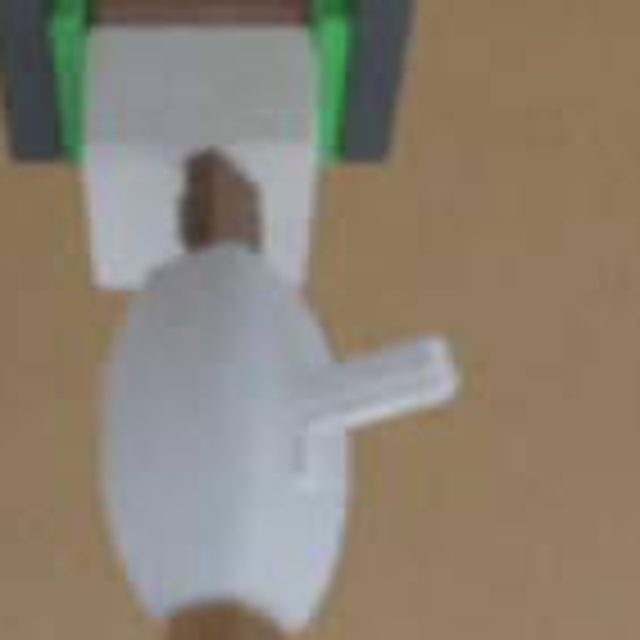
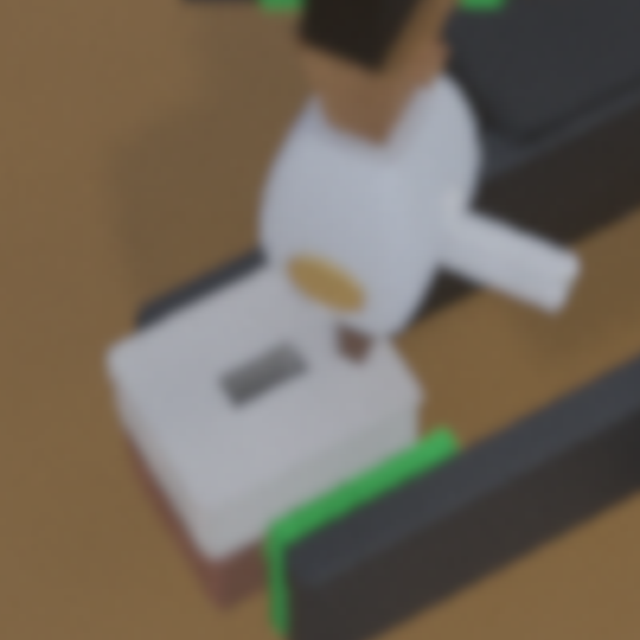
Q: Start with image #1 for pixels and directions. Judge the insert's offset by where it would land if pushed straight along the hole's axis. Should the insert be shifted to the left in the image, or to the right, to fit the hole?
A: It should be shifted to the left.
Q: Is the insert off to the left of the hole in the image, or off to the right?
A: It's off to the right.
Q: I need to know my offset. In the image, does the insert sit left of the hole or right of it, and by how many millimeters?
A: Right of it, 2 mm
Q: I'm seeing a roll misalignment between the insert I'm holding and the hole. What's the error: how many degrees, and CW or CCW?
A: 34° CCW
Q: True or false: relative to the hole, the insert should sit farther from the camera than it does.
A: True
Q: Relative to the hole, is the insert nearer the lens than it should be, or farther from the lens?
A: Nearer
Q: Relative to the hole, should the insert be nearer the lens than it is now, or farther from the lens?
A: Farther
